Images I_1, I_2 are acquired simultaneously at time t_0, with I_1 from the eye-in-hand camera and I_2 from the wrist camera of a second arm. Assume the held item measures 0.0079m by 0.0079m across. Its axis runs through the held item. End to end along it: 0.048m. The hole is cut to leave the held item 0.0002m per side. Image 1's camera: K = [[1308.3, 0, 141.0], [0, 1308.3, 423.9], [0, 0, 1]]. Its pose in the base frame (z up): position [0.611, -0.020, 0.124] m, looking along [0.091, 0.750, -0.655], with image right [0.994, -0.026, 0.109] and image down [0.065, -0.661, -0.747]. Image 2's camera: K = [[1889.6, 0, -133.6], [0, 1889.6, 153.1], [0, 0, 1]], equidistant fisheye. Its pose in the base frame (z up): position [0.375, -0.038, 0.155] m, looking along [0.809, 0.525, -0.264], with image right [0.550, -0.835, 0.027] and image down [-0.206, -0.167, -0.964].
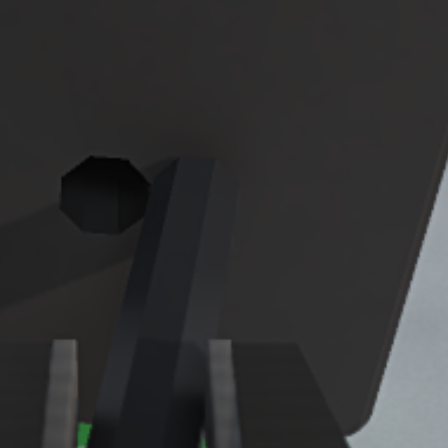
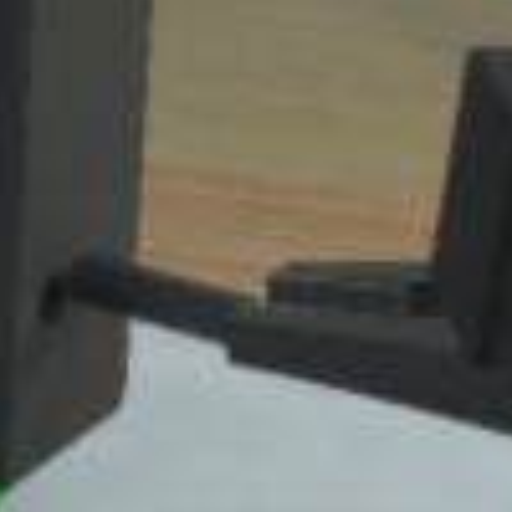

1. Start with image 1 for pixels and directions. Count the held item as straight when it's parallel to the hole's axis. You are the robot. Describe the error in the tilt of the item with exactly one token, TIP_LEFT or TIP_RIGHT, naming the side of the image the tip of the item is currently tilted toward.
TIP_RIGHT
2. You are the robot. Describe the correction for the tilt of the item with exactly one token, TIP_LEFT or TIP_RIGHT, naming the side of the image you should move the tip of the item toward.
TIP_LEFT
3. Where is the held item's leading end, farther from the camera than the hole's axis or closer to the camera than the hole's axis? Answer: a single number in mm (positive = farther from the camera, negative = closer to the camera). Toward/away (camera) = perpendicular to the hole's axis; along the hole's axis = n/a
0
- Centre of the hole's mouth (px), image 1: [104, 196]
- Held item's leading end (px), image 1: [196, 194]
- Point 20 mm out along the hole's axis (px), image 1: [105, 326]
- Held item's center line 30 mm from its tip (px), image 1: [155, 397]
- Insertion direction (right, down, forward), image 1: [-0.03, -0.66, 0.75]
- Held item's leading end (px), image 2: [82, 276]
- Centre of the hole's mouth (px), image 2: [52, 299]
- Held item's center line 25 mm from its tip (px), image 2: [217, 316]
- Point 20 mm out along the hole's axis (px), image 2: [171, 326]
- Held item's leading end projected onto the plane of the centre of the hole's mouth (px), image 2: [78, 275]
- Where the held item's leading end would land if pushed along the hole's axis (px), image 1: [196, 189]
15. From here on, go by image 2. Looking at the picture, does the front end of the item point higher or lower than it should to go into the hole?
higher
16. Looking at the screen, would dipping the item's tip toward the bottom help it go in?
Yes
